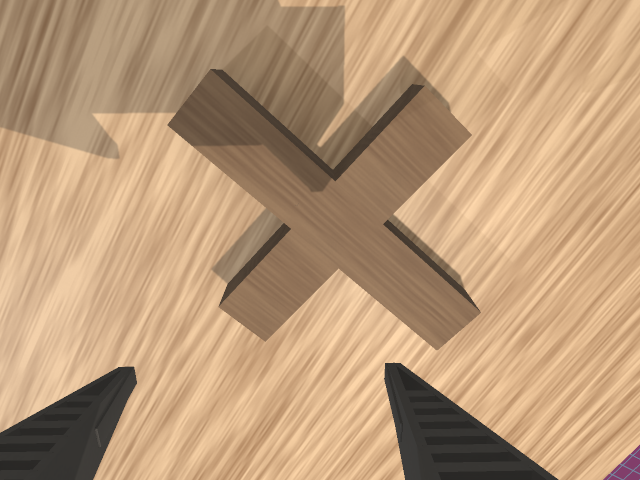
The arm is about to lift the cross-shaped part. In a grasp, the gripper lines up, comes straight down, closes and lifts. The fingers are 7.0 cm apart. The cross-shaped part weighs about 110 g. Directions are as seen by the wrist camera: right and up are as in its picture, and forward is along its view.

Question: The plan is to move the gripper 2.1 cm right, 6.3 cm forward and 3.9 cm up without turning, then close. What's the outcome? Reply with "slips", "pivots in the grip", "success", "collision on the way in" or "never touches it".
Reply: never touches it

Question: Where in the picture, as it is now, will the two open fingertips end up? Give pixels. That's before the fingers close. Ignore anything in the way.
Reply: [248, 237] and [413, 235]

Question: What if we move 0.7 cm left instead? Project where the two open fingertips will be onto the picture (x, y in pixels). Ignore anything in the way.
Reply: [110, 374] and [359, 371]

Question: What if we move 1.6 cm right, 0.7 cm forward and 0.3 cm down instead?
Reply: [199, 378] and [434, 375]
